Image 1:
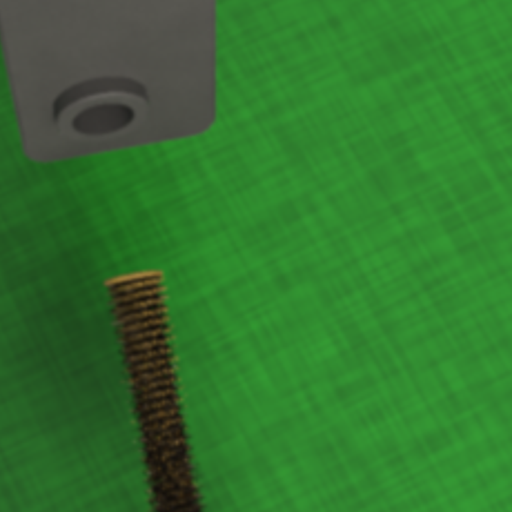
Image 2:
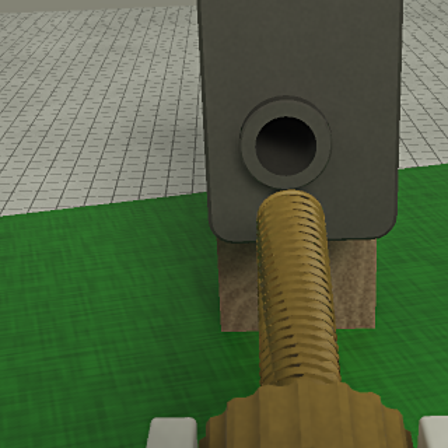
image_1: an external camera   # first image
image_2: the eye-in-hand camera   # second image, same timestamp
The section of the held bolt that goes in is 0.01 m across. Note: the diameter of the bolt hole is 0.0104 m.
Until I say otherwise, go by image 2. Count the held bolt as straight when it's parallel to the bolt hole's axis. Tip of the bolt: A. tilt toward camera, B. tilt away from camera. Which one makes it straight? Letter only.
B

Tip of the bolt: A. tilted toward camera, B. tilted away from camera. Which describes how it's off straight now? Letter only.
A

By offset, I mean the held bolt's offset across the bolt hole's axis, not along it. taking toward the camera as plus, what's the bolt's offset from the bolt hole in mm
-2.1 mm

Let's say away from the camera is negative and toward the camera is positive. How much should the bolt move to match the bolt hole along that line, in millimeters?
+2.1 mm

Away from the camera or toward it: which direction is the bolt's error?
Away from the camera.
